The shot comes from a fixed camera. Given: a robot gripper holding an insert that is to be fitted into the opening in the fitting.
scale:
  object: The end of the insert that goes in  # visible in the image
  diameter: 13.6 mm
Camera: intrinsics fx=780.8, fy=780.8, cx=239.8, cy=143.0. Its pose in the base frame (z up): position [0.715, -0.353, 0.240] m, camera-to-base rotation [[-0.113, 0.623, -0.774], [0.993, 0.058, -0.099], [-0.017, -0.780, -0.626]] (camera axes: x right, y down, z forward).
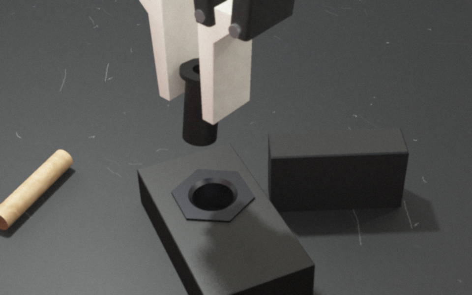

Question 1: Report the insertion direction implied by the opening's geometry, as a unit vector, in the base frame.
[0.00, 0.00, -1.00]
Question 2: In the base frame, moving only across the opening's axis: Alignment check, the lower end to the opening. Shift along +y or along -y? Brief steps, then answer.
Move right ≈ 4.0 mm, along [-0.18, 0.98, 0.00]
Move farther from the camera ≈ 0.0 mm, along [-0.98, -0.18, 0.00]
y: 4.0 × 0.98 + 0.0 × -0.18 = 3.9 mm
So: +y
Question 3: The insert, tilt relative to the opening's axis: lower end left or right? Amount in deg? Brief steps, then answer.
Lower end at (199, 136)
10 mm back along its center line: (201, 115)
If it were straight, that would be at (198, 116)
The difference has a component of 2.8 px right
At about 2.61 px/mm, that's 2.8 / 2.61 = 1.1 mm
Its rear end leans asin(1.1 / 10) = 6° that way, so its lower end points left
So: Left, 6°
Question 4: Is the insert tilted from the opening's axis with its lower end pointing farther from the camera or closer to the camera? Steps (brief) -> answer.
Lower end at (199, 136)
10 mm back along its center line: (201, 115)
If it were straight, that would be at (198, 116)
The difference has a component of 1.3 px farther from the camera
At about 1.56 px/mm, that's 1.3 / 1.56 = 0.8 mm
Its rear end leans asin(0.8 / 10) = 5° that way, so its lower end points closer to the camera
So: Closer
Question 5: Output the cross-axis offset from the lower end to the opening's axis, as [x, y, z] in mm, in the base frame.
[-0.7, 3.9, 0.0]
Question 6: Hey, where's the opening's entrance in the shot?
(212, 193)
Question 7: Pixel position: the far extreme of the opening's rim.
(212, 180)
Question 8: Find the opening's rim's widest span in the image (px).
42 px
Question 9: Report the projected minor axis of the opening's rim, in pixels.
28 px
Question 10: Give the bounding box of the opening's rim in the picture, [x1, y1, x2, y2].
[191, 180, 233, 208]
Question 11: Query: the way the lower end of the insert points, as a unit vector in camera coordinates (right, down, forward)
[-0.08, 0.83, 0.55]
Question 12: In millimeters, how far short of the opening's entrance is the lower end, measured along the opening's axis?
30.5 mm
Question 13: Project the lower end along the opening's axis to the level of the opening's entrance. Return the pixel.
(203, 194)
